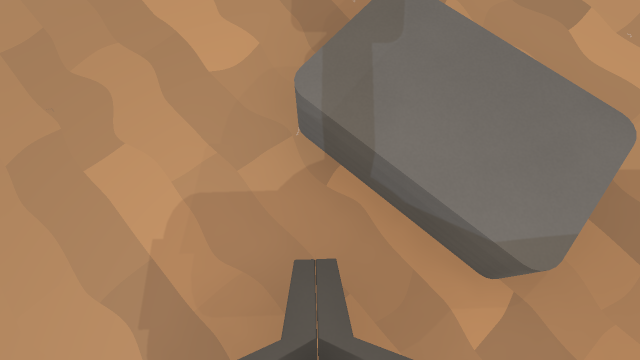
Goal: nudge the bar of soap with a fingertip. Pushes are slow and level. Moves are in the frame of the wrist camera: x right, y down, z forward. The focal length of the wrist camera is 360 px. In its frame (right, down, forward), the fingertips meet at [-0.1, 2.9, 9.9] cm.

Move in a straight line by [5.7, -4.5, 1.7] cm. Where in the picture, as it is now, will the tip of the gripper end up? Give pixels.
[493, 129]

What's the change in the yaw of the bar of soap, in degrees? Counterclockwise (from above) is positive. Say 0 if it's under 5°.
37
